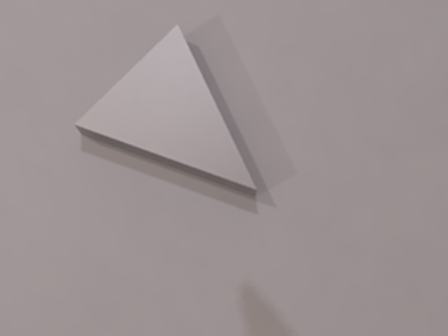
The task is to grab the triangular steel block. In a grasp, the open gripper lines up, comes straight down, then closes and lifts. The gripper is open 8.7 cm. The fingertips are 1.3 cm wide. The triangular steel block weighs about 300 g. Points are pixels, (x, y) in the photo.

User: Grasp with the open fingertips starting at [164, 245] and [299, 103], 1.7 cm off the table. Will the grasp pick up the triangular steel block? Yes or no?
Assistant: No
